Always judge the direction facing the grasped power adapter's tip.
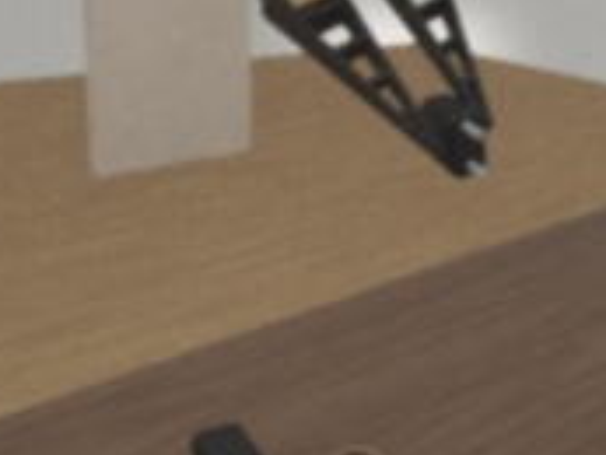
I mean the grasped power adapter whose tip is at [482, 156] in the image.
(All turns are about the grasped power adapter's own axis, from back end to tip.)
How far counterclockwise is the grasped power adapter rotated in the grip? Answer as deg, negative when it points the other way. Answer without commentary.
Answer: -13
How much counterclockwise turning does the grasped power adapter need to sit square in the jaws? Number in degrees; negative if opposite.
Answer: 13
